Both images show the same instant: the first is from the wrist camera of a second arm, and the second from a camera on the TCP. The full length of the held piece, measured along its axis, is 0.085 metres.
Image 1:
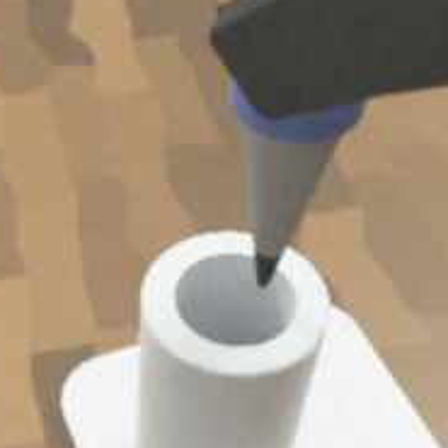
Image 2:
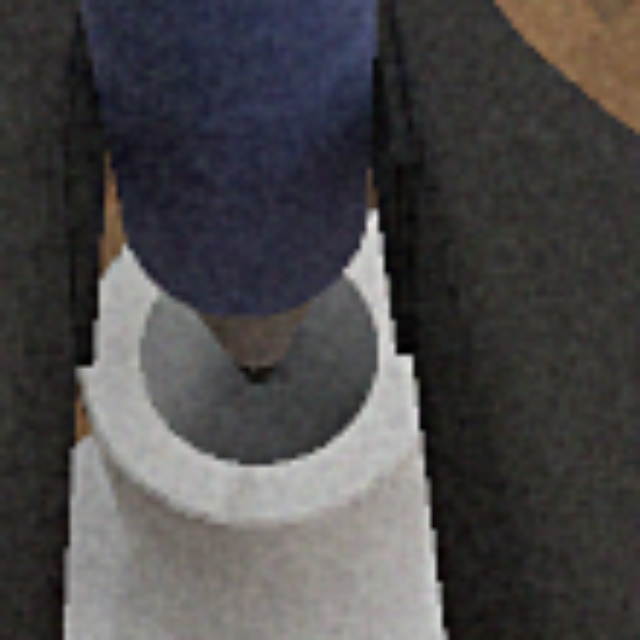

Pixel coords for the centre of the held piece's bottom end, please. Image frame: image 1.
(262, 284)
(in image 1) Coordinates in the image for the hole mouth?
(235, 298)
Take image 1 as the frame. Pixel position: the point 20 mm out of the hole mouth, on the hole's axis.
(254, 181)
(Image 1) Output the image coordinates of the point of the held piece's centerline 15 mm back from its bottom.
(279, 193)
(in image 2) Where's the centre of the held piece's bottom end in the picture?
(258, 375)
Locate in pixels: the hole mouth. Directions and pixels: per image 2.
(259, 352)
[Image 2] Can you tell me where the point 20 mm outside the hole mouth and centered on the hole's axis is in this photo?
(245, 236)
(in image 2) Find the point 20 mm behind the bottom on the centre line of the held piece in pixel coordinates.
(249, 257)
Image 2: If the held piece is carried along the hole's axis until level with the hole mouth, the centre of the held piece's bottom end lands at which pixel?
(260, 395)
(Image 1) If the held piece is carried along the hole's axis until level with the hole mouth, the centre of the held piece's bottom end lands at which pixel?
(258, 305)
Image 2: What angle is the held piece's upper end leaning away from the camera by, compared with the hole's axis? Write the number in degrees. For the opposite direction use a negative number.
0
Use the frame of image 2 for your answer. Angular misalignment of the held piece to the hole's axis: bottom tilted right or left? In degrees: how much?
1 degree left
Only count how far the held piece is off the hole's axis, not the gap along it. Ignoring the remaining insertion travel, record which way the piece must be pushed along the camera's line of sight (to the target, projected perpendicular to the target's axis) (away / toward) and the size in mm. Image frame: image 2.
Away, 3 mm
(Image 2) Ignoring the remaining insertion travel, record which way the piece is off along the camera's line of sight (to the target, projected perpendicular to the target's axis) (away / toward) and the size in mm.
Toward, 3 mm
